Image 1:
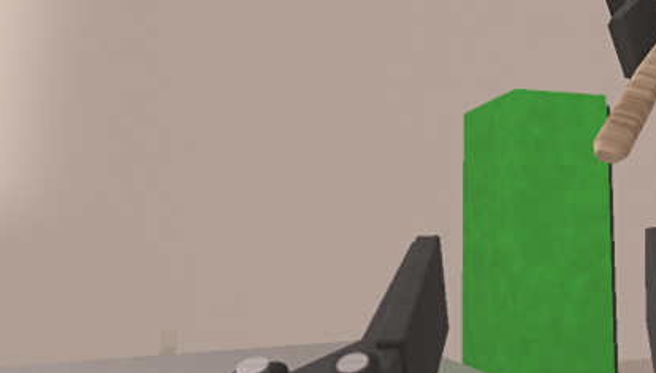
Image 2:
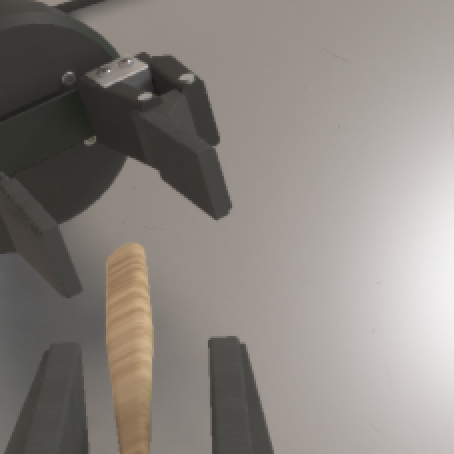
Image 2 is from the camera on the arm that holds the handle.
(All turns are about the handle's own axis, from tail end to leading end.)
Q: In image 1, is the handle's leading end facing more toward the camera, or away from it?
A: toward

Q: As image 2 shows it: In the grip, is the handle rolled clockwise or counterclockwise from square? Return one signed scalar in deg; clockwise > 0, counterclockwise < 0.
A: -27

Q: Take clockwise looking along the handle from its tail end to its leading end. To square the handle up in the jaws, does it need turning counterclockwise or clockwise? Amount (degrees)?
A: clockwise, 27 degrees

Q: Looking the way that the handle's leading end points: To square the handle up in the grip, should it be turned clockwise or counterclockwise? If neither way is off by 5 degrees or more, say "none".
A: clockwise

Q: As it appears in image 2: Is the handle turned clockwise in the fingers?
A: no
